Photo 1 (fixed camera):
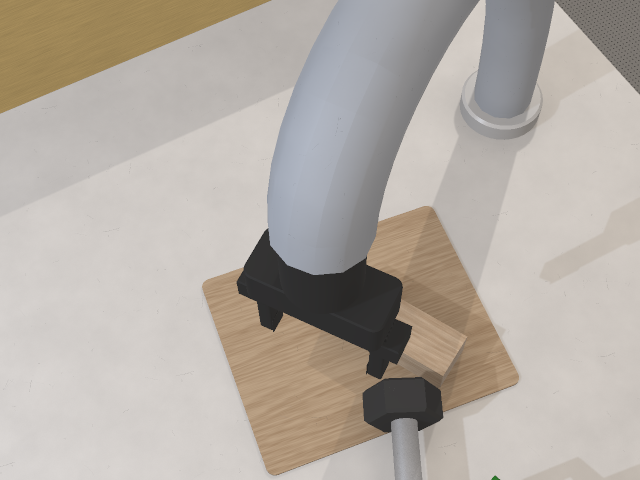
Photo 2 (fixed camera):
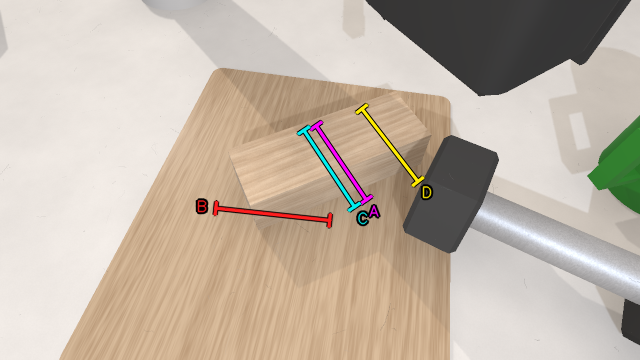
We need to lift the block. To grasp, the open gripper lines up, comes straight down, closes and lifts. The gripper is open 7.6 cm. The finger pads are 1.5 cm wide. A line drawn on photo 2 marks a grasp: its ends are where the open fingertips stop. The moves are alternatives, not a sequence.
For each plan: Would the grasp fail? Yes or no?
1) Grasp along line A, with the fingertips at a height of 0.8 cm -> No
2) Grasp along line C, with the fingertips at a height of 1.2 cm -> No
